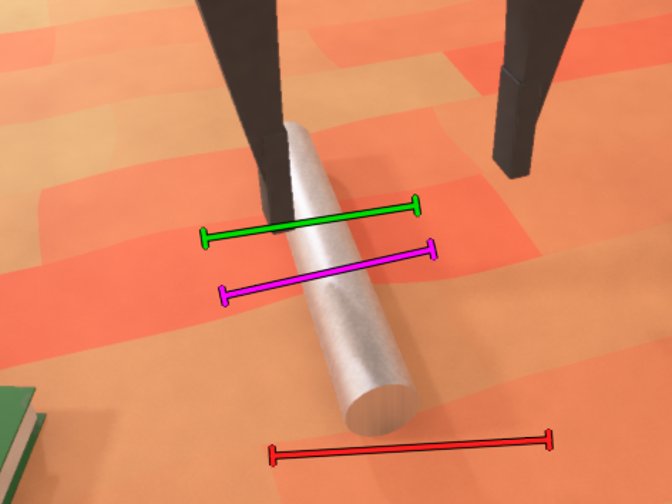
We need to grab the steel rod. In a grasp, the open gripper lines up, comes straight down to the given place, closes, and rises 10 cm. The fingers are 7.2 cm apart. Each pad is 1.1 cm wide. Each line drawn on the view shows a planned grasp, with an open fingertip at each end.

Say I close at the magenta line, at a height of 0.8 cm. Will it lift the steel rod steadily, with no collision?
Yes
